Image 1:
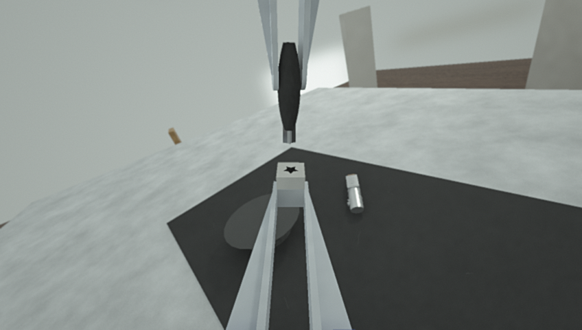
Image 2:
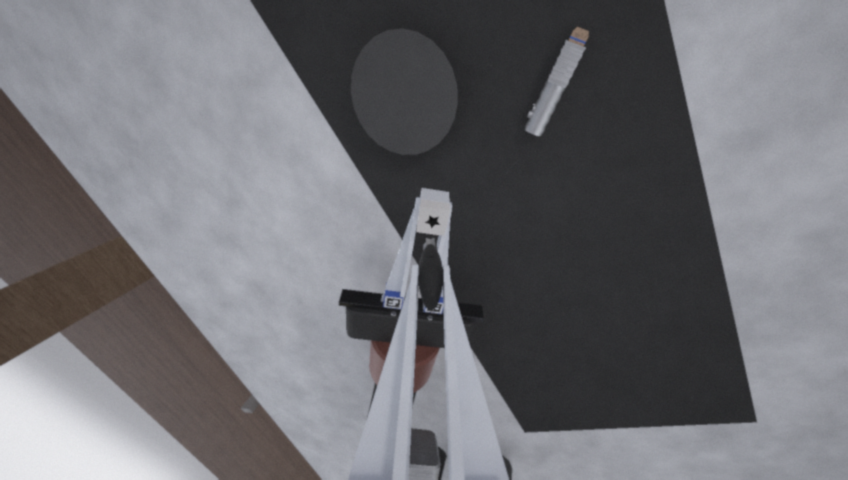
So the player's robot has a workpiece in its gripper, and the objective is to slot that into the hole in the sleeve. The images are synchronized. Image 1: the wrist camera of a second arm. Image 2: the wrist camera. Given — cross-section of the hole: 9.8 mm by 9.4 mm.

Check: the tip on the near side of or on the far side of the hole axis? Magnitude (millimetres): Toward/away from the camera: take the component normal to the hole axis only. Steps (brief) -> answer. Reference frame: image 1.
Image 1: tip at [288, 142], hole at [290, 169]
Image 2: tip at [430, 242], hole at [432, 221]
Let g be the gap along the axis, d the offset away from image 1's camera, and s the offset to the right in image 1
s ≈ -1.3 mm
In image 1 it looks 17.7 mm out along the axis: 0.85 g + 0.52 d = 17.7
In image 2 it looks 12.8 mm out along the axis: 0.53 g - 0.84 d + 0.13 s = 12.8
Solving: g = 21.8 mm, d = -1.7 mm
Answer: near side, 1.7 mm

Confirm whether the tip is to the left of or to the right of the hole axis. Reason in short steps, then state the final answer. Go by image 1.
Tip at [288, 142], hole at [290, 169]
Gap along the axis ≈ 21.7 mm
Pushed straight in, it lands at [289, 170]
Its miss has a component of 1.8 px left
Scale that way ≈ 1.43 px/mm
Offset = 1.8 / 1.43 = 1.3 mm
Answer: left

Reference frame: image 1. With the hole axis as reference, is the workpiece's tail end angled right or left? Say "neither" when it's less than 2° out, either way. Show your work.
Tip at [288, 142]
50 mm back along its center line: [289, 53]
If it were straight, that would be at [288, 53]
The difference has a component of 0.0 px right
At about 1.89 px/mm, that's 0.0 / 1.89 = 0.0 mm
Its tail end leans asin(0.0 / 50) = 0° that way
Answer: neither

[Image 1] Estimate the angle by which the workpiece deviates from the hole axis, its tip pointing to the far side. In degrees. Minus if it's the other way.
-5
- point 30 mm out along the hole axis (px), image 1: [291, 129]
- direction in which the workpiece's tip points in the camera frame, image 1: [-0.02, 0.88, 0.48]
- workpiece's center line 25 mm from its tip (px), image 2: [430, 266]
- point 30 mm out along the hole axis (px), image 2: [432, 249]
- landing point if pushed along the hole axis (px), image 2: [430, 223]

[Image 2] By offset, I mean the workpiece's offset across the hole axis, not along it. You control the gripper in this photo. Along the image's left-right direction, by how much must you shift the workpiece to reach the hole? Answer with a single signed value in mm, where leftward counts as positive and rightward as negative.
-1.5 mm

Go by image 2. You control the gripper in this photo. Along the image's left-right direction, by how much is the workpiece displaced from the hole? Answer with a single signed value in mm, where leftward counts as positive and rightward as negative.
+1.5 mm
